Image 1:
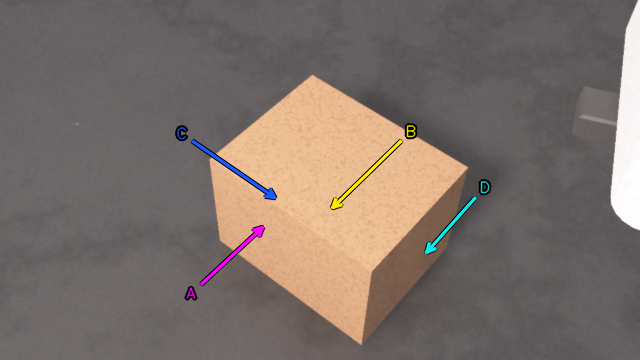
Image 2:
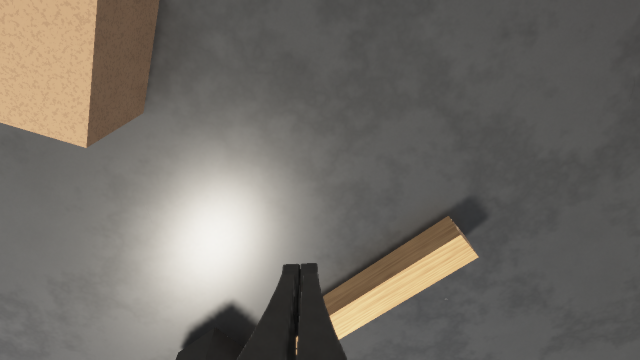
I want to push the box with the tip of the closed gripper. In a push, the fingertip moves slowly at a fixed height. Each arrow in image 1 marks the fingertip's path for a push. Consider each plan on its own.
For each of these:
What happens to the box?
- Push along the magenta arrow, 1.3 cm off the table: It slides, and turns clockwise by about 20° (seen from above).
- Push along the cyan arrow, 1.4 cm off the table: It slides, and turns clockwise by about 25° (seen from above).
